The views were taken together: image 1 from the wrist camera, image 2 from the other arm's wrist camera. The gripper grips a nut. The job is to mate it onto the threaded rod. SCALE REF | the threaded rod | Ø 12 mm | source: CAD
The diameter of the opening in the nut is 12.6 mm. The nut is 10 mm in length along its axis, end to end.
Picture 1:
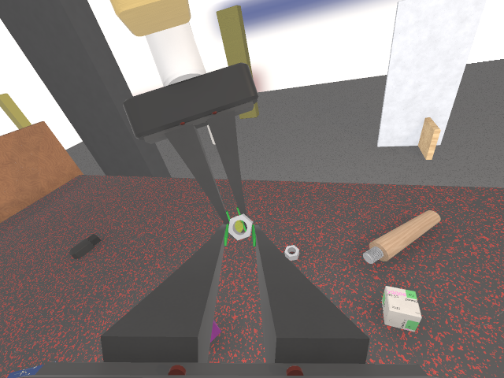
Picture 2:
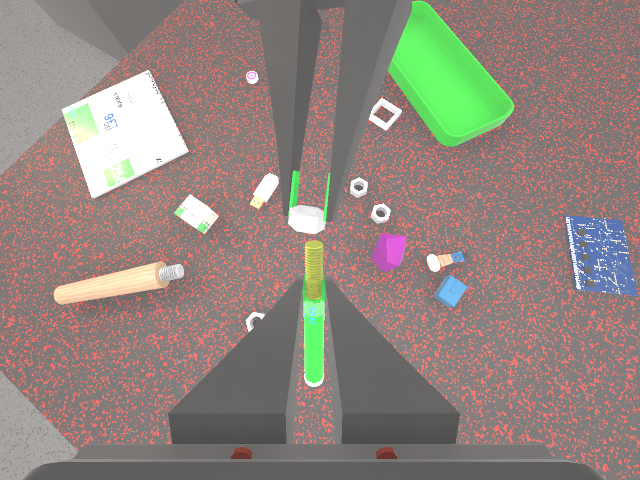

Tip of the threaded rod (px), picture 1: (237, 227)
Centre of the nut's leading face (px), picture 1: (241, 225)
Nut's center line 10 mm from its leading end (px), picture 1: (239, 227)
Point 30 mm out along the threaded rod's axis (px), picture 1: (236, 230)
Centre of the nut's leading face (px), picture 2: (306, 226)
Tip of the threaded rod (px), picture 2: (314, 244)
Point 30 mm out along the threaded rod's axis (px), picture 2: (314, 197)
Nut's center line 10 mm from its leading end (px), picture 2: (308, 211)
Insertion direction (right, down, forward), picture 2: [0.00, 0.92, 0.39]
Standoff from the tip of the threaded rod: 11.8 mm
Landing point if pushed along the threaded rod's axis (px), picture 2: (306, 244)
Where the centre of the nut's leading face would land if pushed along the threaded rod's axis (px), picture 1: (241, 224)
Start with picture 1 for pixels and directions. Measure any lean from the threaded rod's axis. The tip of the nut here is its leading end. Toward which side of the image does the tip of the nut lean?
Right
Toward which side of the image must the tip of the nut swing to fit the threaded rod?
Left
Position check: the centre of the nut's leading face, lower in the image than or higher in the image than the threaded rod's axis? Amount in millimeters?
Higher, 2.2 mm
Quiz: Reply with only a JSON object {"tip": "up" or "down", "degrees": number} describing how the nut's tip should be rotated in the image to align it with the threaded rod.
{"tip": "down", "degrees": 4}
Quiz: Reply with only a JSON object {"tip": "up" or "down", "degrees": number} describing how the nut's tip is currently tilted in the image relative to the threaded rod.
{"tip": "up", "degrees": 4}
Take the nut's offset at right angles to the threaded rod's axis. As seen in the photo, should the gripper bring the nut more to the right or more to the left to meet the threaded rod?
It should bring it more to the left.
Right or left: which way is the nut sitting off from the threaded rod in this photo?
right
